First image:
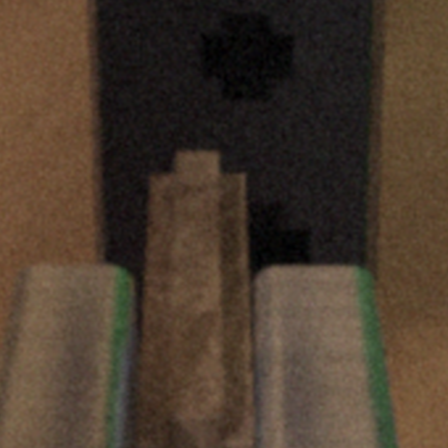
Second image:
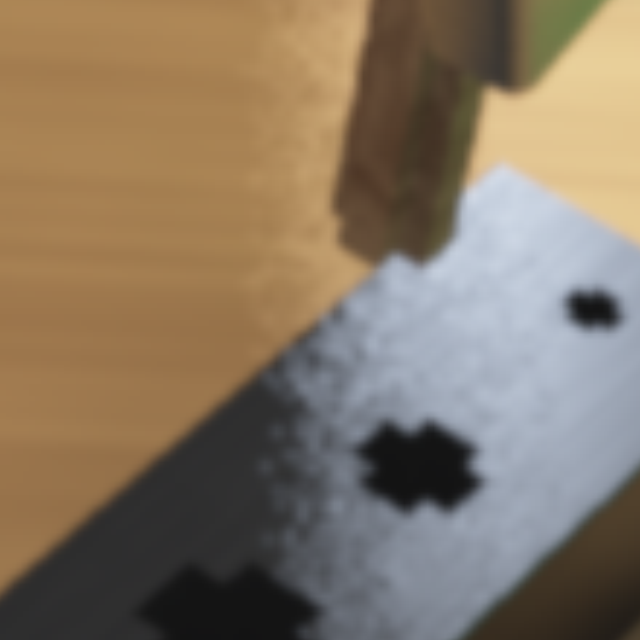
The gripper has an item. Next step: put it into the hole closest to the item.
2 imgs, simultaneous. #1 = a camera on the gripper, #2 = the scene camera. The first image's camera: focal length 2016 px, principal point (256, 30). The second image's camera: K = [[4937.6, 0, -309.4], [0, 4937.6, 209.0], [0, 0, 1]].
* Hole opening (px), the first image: (247, 57)
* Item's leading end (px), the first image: (198, 192)
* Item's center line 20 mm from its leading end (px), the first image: (197, 318)
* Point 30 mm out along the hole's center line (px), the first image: (245, 211)
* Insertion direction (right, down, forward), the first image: [0.00, -0.39, 0.92]
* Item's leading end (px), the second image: (391, 229)
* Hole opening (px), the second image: (418, 466)
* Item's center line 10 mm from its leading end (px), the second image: (412, 123)
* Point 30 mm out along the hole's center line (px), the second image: (476, 157)
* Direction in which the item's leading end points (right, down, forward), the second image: [-0.04, 0.70, 0.71]
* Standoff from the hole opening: 22.3 mm
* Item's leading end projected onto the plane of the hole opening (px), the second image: (352, 456)
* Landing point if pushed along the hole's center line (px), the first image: (204, 81)

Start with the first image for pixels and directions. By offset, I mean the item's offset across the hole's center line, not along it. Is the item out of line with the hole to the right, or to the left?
left

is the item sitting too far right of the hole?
no

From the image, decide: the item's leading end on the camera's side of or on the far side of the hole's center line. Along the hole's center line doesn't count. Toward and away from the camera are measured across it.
Far side

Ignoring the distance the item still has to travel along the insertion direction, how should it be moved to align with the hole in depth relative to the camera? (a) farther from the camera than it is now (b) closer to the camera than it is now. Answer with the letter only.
b

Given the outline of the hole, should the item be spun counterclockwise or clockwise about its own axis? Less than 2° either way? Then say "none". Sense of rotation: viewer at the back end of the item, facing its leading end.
none

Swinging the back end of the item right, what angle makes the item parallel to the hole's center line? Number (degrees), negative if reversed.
-1

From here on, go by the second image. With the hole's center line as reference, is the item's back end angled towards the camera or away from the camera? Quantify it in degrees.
Towards, 1°

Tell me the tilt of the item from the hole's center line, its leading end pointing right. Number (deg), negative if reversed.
-1
